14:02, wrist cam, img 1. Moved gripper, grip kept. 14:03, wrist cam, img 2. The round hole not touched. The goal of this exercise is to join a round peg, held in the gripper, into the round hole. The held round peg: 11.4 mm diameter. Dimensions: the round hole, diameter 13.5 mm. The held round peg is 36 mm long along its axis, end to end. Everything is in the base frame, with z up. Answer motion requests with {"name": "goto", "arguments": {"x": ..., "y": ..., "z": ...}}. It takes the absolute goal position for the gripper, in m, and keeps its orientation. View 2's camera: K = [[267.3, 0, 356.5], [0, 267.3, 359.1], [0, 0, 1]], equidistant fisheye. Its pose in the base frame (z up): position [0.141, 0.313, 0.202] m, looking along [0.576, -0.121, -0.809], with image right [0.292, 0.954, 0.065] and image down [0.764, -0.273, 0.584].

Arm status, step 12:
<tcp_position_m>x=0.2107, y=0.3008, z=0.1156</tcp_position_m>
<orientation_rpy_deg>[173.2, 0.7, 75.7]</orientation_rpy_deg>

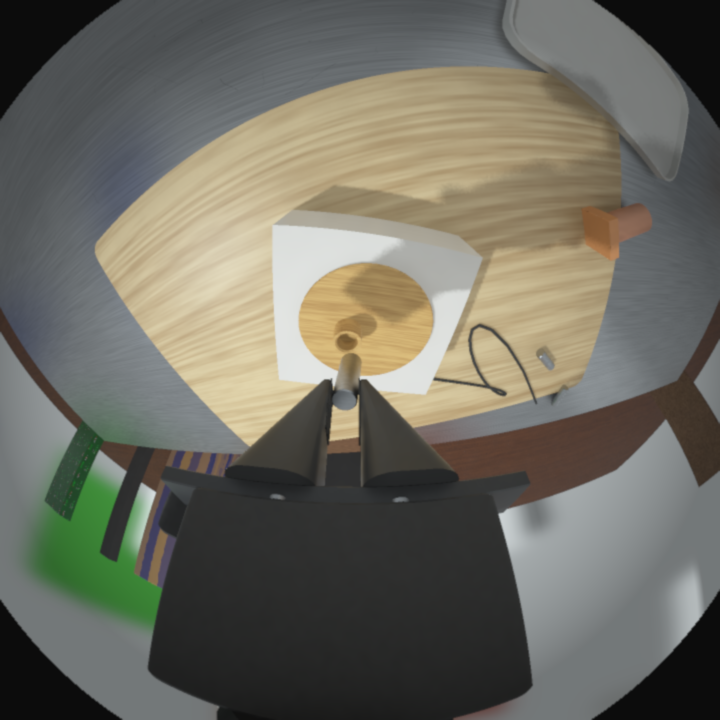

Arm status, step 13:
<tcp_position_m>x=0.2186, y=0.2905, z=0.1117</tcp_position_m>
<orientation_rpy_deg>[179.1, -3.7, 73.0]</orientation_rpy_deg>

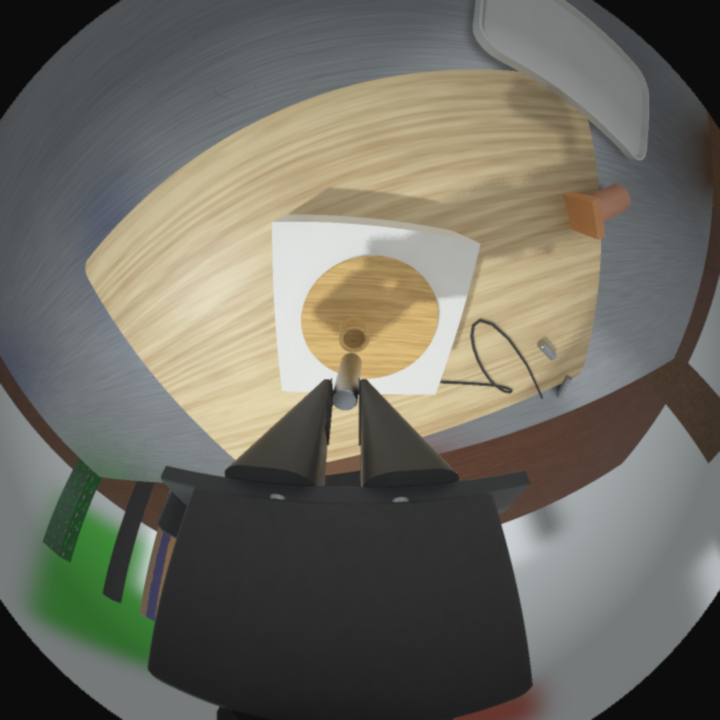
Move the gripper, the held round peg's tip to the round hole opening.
{"name": "goto", "arguments": {"x": 0.2179, "y": 0.2936, "z": 0.0918}}
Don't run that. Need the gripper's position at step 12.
x=0.2107, y=0.3008, z=0.1156
